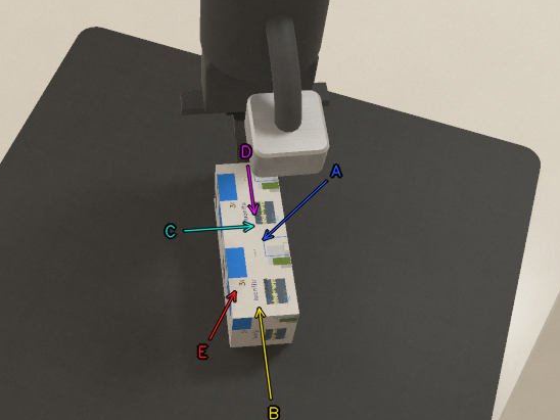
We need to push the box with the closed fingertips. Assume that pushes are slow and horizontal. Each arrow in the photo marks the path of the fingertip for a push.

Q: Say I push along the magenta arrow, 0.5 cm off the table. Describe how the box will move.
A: It slides along with almost no turn.
